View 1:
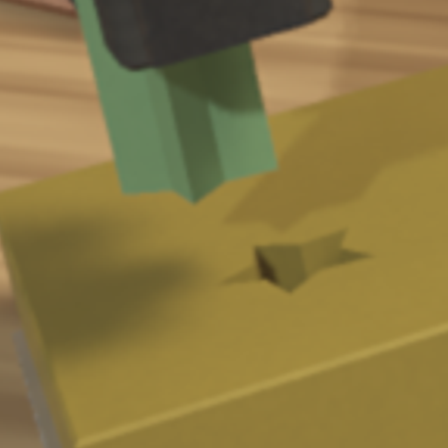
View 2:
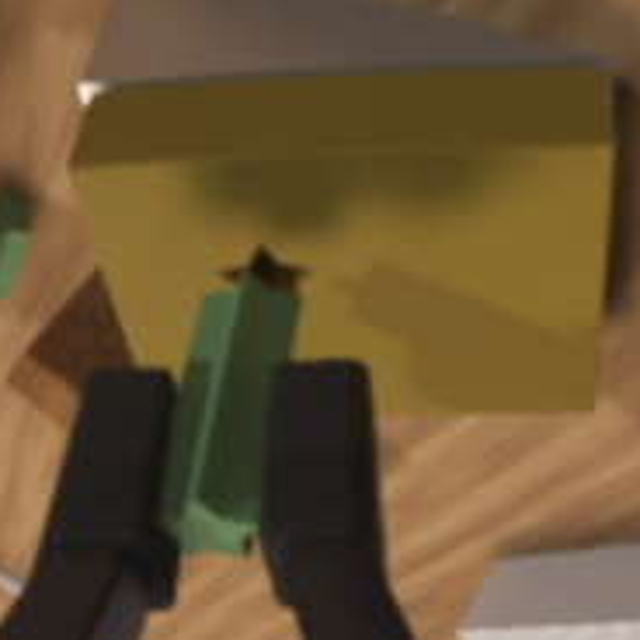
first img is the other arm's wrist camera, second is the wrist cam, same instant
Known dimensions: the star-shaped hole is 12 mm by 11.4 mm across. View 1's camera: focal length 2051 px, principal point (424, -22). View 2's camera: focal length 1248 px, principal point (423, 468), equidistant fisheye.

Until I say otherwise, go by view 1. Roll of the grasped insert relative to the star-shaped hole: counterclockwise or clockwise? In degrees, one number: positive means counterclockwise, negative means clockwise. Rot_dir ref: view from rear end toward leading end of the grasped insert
0
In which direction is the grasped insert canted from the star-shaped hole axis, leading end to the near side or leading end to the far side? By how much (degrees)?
Far side, 4°
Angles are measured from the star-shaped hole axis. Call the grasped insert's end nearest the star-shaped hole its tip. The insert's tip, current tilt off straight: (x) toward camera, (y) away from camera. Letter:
y
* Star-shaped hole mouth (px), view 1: (296, 261)
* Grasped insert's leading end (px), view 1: (202, 172)
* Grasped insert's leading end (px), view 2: (255, 305)
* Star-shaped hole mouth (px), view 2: (268, 281)
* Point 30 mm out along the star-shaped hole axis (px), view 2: (242, 493)
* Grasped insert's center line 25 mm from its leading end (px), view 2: (214, 494)
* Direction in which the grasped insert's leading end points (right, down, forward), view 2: [0.08, -0.82, 0.56]
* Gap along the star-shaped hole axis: 8.6 mm
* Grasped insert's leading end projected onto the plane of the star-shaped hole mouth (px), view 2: (262, 250)
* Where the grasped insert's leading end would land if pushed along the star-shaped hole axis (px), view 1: (228, 280)
